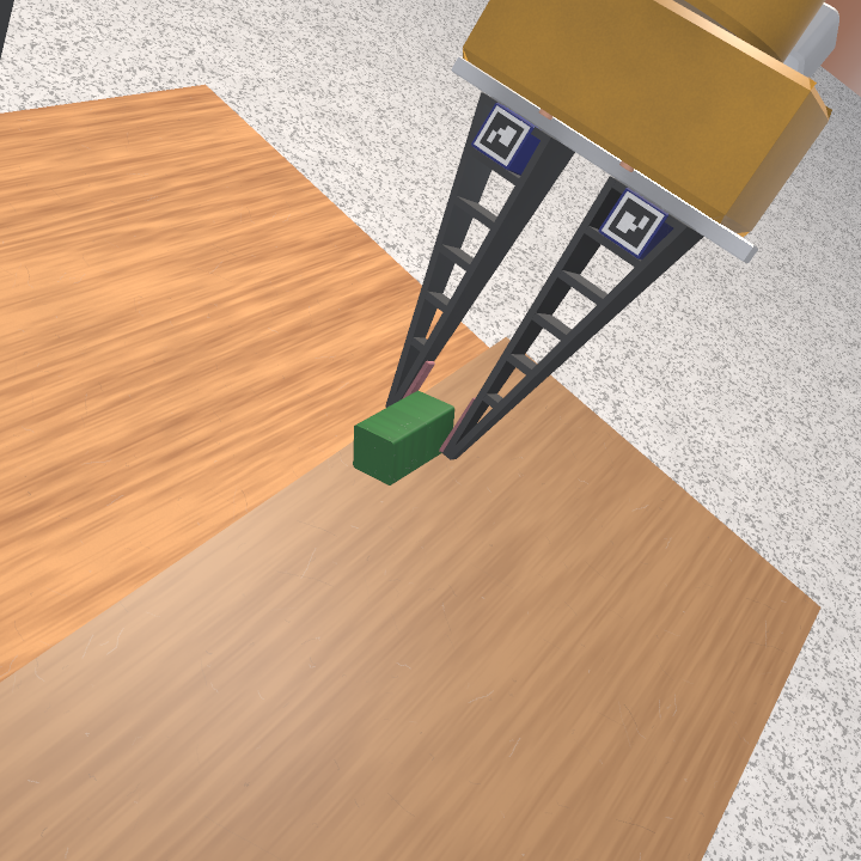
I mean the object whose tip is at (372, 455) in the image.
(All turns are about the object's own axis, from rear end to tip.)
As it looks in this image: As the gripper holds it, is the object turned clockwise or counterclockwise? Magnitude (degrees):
Counterclockwise, 17°

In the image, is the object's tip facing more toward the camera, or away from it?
Toward
